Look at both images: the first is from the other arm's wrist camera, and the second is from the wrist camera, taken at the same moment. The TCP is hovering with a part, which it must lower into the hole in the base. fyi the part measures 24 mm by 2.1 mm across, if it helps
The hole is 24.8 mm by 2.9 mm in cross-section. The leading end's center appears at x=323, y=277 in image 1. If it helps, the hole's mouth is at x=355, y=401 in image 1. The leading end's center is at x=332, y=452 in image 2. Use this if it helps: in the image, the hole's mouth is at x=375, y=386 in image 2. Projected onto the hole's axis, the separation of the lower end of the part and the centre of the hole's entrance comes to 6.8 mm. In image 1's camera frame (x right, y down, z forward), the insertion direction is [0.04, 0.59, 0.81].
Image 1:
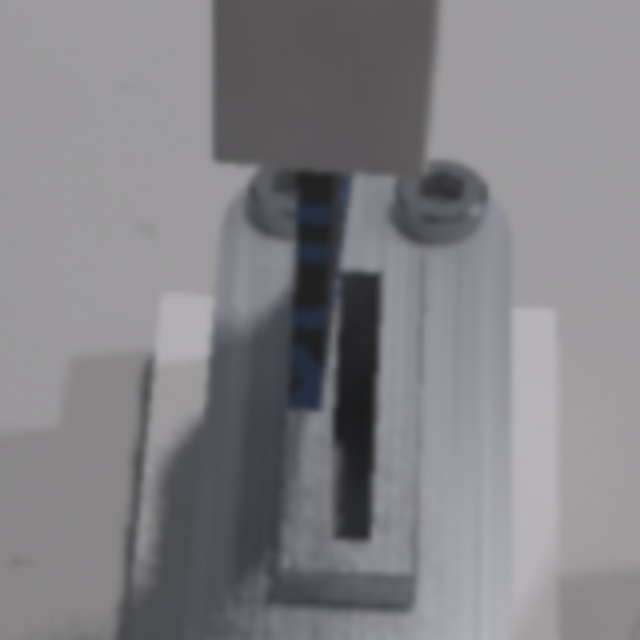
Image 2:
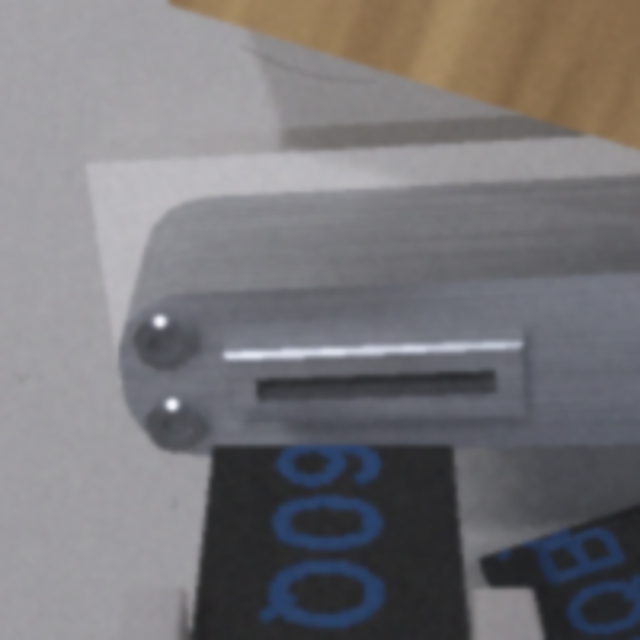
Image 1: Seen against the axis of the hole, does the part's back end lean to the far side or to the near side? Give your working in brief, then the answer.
Leading end at x=323, y=277
10 mm back along its center line: x=329, y=163
If it were straight, that would be at x=330, y=160
The difference has a component of 2.9 px to the near side
At about 10.77 px/mm, that's 2.9 / 10.77 = 0.3 mm
Its back end leans asin(0.3 / 10) = 2° that way, so its leading end points to the far side
So: near side
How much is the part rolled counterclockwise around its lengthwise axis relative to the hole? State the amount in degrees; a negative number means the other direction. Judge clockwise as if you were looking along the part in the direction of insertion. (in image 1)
-3
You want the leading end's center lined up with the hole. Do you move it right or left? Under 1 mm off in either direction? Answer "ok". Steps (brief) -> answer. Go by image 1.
Leading end at x=323, y=277, hole at x=355, y=401
Gap along the axis ≈ 6.8 mm
Pushed straight in, it lands at x=319, y=352
Its miss has a component of 39.4 px left
Scale that way ≈ 15.01 px/mm
Offset = 39.4 / 15.01 = 2.6 mm
So: right
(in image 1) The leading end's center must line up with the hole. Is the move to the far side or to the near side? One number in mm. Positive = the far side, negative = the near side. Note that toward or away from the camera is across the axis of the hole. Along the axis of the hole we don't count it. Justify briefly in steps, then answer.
Image 1: leading end at x=323, y=277, hole at x=355, y=401
Image 2: leading end at x=332, y=452, hole at x=375, y=386
Let g be the gap along the axis, d the offset away from image 1's camera, and s the offset to the right in image 1
s ≈ -2.6 mm
In image 1 it looks 7.9 mm out along the axis: 0.7 g + 0.72 d + 0.01 s = 7.9
In image 2 it looks -4.1 mm across the axis (right is positive): -1.0 d - 0.09 s = -4.1
Solving: g = 6.9 mm, d = 4.3 mm
So: -4.3
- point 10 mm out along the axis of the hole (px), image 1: x=363, y=290
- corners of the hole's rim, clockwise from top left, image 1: x=340, y=270, x=383, y=271, x=372, y=542, x=326, y=540
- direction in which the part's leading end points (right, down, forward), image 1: [0.05, 0.57, 0.82]
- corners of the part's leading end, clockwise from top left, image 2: x=212, y=443, x=453, y=443, x=453, y=460, x=213, y=460
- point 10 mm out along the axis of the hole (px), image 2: x=374, y=450
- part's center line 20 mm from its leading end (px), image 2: x=330, y=600
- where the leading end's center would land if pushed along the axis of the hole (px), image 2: x=334, y=408
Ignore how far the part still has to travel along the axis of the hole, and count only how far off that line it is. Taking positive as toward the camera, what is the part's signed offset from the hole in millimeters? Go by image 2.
-3.1 mm
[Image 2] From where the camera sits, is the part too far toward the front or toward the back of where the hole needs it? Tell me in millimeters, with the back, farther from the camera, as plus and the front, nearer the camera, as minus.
+3.1 mm
